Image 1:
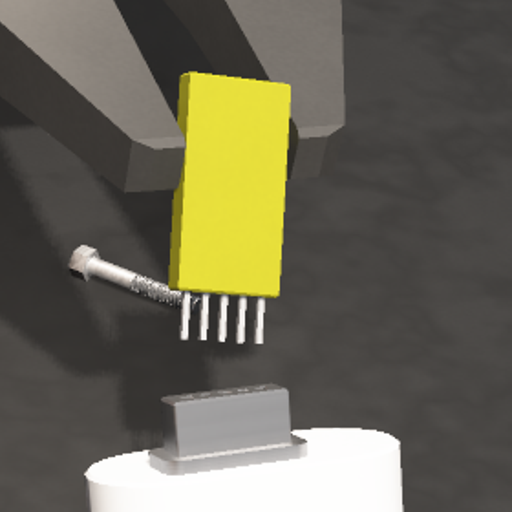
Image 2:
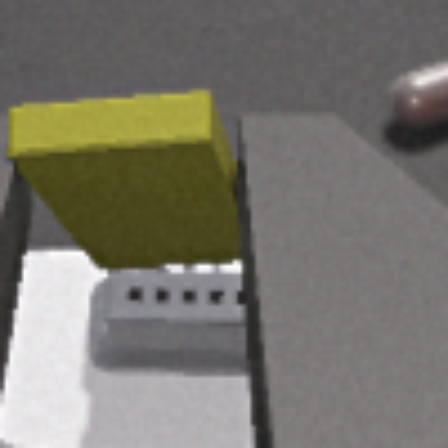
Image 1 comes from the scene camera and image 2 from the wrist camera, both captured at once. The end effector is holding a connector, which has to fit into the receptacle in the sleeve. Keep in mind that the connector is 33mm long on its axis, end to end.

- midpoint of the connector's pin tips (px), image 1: (221, 341)
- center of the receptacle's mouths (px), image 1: (224, 392)
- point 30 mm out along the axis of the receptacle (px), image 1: (208, 156)
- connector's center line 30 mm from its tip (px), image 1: (234, 104)
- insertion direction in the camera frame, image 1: [0.04, 0.97, 0.23]
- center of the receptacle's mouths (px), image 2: (189, 296)
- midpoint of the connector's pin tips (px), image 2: (190, 268)
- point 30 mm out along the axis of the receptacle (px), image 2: (193, 142)
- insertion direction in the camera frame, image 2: [0.00, 0.42, 0.91]
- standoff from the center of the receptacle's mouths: 6.6 mm
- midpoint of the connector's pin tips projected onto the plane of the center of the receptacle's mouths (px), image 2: (189, 296)
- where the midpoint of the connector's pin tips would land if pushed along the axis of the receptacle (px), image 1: (224, 392)

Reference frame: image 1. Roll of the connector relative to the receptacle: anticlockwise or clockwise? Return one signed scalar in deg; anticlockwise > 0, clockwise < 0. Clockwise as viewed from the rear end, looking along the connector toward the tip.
+2

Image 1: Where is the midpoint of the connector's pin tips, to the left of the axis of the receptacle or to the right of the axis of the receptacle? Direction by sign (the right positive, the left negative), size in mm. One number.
0.0

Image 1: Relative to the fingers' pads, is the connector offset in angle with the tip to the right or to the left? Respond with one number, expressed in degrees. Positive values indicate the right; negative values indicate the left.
-10

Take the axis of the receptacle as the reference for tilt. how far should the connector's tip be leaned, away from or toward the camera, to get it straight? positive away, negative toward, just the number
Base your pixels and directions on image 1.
+9°

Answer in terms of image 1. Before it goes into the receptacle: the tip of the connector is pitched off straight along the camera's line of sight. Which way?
Toward the lens

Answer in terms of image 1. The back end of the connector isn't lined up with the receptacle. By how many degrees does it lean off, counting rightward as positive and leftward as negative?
+7°

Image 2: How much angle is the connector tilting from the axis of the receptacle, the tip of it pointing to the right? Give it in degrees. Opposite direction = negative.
+10

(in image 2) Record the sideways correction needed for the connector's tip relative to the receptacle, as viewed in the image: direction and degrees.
Left, 10°
